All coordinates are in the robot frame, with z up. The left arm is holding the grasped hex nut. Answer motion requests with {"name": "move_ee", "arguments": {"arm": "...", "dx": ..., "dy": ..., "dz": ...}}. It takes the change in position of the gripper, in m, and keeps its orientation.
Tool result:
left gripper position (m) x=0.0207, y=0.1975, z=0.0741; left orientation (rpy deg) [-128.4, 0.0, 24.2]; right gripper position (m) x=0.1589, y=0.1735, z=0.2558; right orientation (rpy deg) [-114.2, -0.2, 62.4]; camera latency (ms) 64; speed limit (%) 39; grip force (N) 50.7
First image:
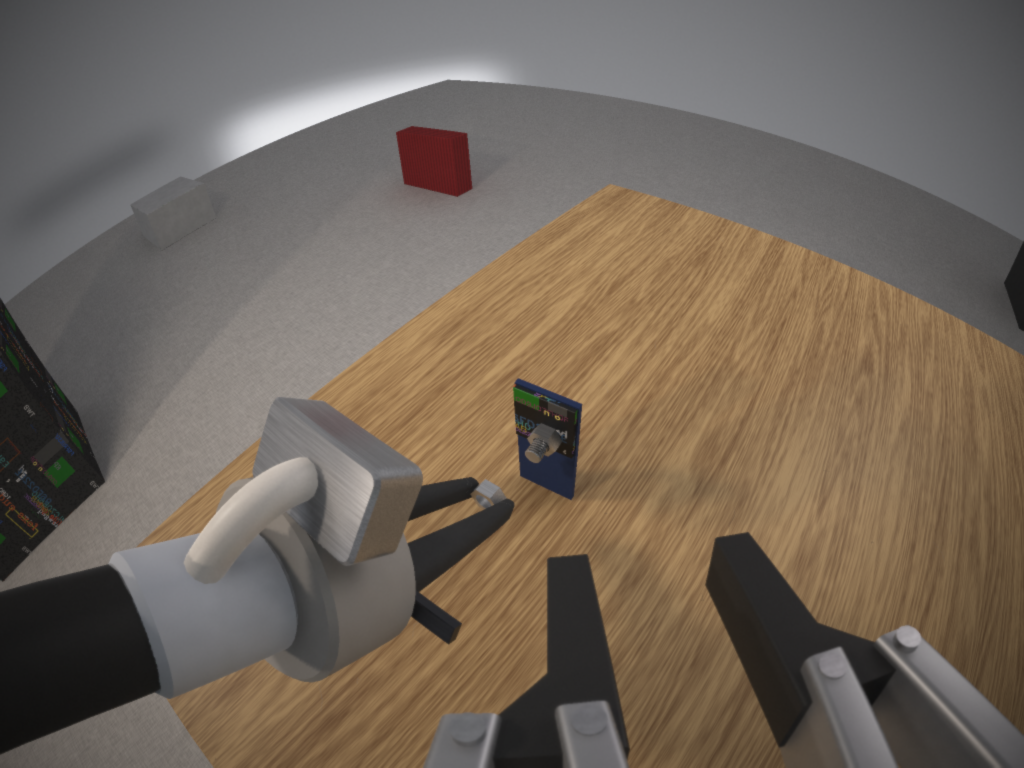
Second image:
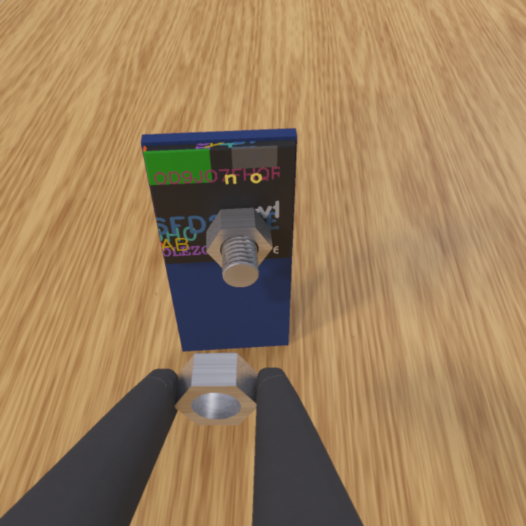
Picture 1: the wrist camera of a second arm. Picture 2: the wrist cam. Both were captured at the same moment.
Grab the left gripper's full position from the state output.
x=0.0207, y=0.1975, z=0.0741
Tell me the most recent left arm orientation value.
[-128.4, 0.0, 24.2]
